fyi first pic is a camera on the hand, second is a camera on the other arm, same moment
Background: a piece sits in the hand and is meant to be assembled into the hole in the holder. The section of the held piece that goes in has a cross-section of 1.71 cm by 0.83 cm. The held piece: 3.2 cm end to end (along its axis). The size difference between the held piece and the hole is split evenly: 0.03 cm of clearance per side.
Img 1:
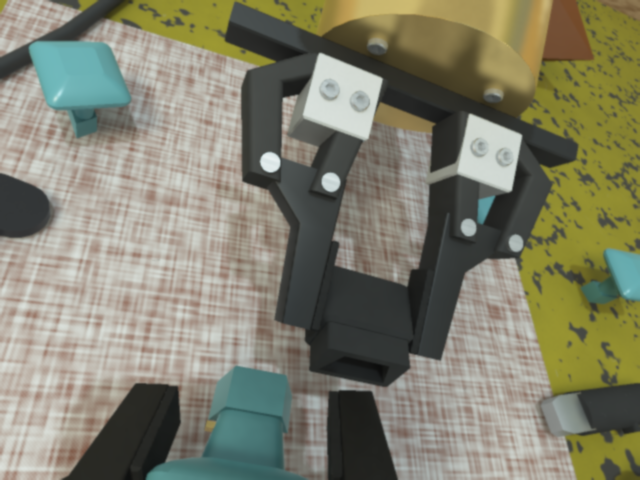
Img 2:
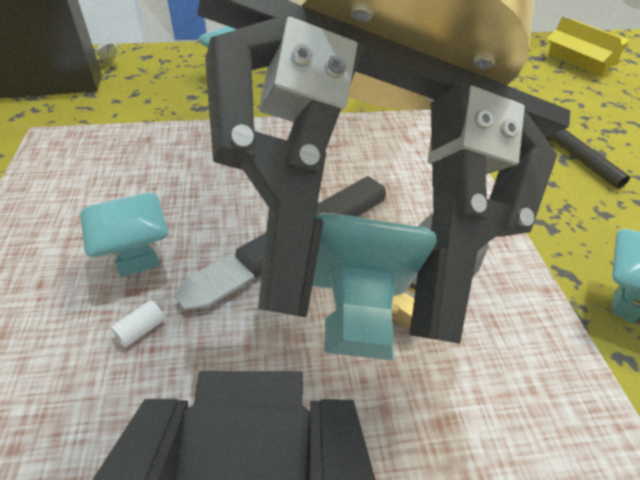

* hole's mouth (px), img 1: (359, 369)
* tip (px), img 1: (258, 378)
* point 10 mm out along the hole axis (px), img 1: (360, 409)
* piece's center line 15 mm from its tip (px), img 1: (245, 449)
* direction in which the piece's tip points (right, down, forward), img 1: [0.08, -0.73, 0.68]
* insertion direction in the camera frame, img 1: [0.03, -0.75, 0.66]
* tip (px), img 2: (363, 350)
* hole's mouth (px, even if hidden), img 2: (253, 382)
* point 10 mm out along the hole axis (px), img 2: (256, 339)
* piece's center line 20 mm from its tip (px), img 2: (362, 276)
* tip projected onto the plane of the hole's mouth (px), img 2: (365, 382)
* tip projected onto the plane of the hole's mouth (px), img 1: (262, 347)
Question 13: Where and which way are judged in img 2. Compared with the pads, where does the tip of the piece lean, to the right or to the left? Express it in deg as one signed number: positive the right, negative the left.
-3
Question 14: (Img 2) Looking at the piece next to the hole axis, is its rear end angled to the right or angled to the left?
right
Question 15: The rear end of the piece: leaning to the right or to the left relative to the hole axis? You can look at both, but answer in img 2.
right
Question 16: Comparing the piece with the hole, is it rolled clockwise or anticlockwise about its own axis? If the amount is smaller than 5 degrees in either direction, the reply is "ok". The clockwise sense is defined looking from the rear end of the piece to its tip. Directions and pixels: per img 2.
anticlockwise
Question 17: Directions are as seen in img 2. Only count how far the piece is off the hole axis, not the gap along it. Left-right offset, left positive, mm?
-25 mm
